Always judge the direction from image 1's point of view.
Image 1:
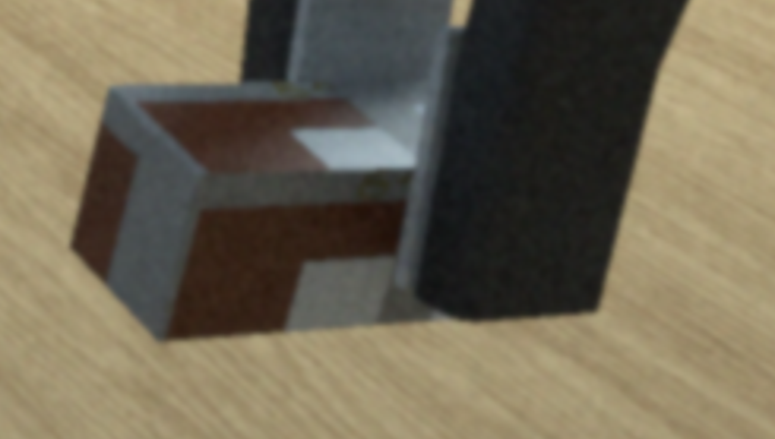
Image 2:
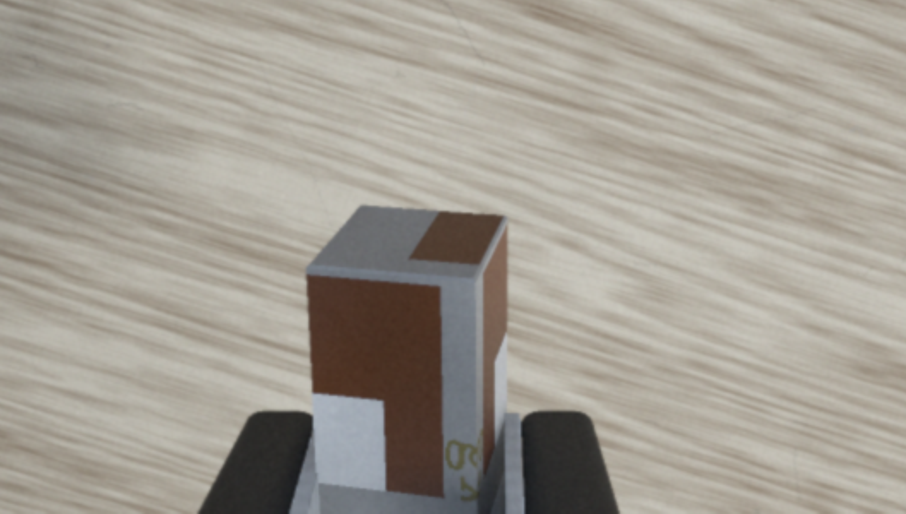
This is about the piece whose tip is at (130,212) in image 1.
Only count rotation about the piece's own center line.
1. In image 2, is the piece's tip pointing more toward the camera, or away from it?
Toward

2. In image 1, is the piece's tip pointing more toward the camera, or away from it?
Toward

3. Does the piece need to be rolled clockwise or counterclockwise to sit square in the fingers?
Counterclockwise
